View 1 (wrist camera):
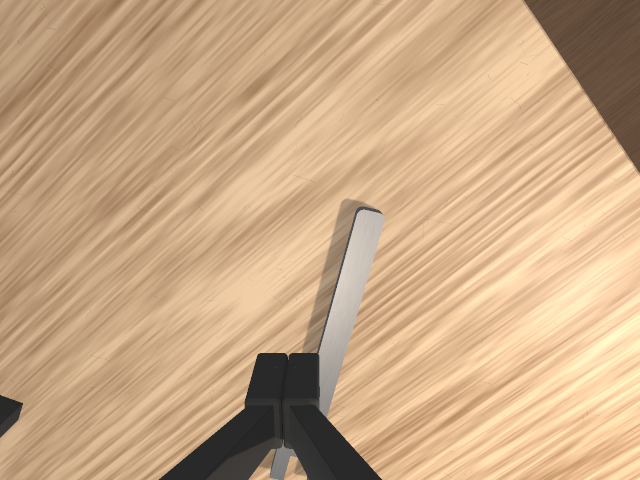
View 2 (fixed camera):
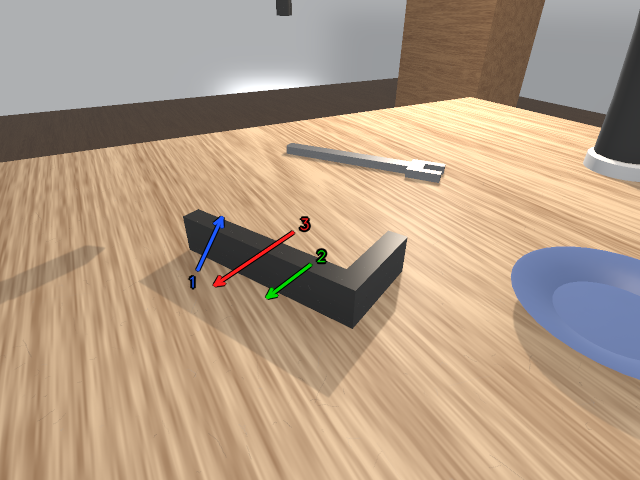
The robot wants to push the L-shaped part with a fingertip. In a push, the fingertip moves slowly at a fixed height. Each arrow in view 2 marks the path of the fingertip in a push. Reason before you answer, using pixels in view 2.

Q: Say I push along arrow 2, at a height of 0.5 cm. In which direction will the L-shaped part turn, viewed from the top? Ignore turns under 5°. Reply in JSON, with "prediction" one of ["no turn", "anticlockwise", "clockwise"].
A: Center of mass: (295, 263)
Path: (310, 265) to (267, 297)
The line of the push goes through the center of mass.
That leaves almost no lever to turn it.
Answer: {"prediction": "no turn"}
